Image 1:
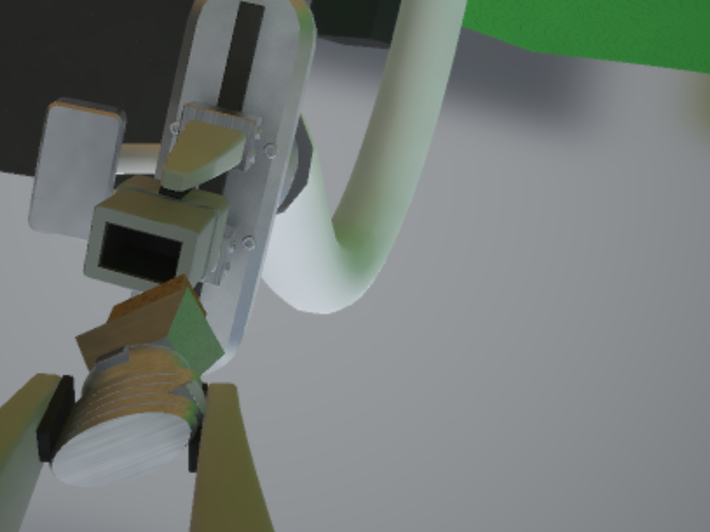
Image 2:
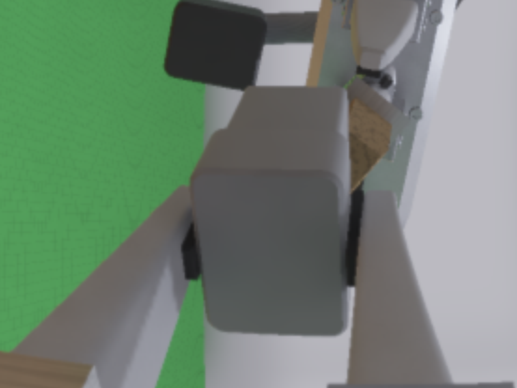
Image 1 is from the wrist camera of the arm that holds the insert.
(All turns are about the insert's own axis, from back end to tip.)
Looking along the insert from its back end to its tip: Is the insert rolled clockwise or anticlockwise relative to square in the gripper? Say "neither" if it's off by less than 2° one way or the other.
anticlockwise
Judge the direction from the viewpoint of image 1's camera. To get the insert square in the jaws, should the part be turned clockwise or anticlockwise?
clockwise
